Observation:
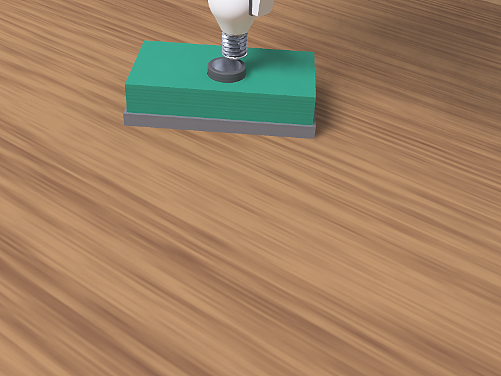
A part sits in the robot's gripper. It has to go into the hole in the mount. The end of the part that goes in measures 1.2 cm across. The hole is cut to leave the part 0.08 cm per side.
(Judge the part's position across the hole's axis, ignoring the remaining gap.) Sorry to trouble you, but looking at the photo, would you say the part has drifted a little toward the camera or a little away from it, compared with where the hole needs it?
away

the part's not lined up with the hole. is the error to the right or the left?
to the right

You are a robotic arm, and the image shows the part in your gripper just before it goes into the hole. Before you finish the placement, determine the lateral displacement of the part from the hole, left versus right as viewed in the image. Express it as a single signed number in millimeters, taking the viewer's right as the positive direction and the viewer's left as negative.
+3.3 mm
